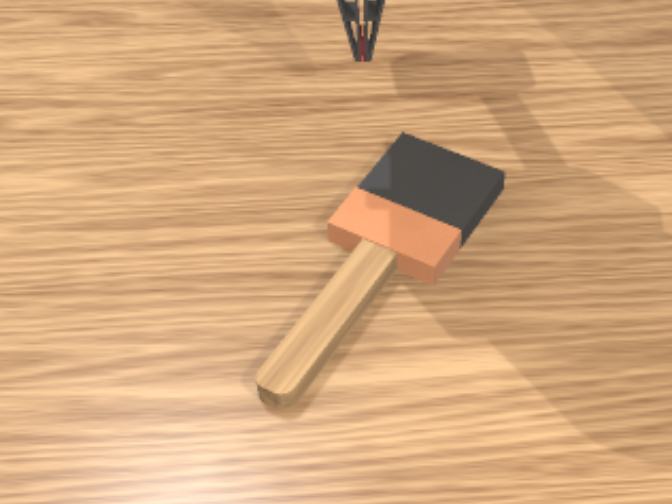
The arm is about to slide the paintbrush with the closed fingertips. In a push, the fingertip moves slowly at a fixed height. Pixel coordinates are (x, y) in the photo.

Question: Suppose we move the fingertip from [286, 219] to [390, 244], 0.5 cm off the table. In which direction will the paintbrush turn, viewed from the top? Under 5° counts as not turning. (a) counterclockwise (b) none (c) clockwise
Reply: b
